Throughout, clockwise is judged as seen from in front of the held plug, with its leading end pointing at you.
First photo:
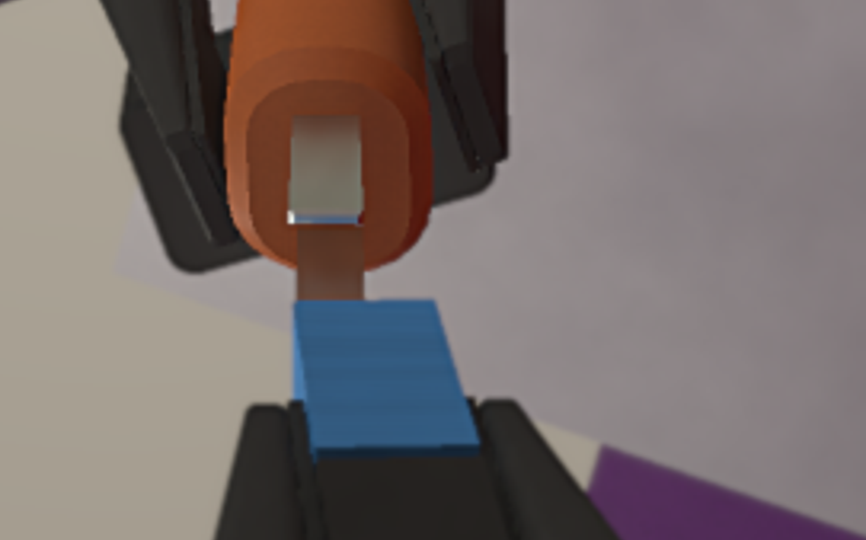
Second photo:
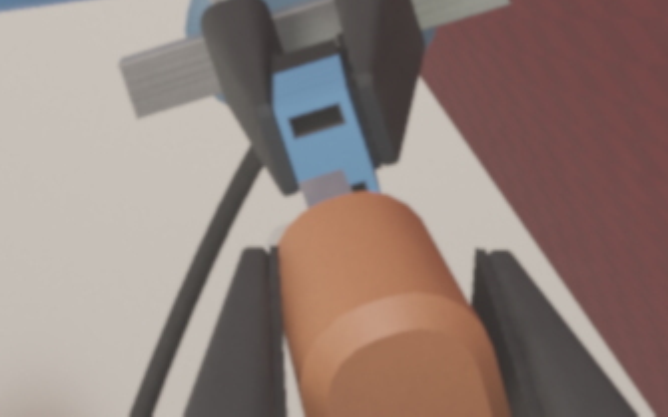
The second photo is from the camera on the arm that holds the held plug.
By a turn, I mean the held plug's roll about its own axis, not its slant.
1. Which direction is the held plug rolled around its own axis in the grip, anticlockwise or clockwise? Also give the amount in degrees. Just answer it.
clockwise, 16.3°

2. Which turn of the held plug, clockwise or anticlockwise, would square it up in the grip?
anticlockwise
